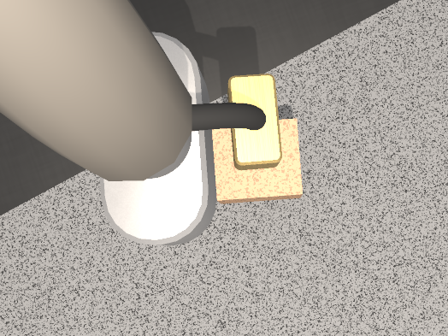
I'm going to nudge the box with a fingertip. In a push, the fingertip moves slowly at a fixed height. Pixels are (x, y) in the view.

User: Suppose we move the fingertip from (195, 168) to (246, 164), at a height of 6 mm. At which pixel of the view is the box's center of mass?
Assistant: (257, 162)

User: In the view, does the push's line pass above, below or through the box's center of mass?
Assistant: Through it

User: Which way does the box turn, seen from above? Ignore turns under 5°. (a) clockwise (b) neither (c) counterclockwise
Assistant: b
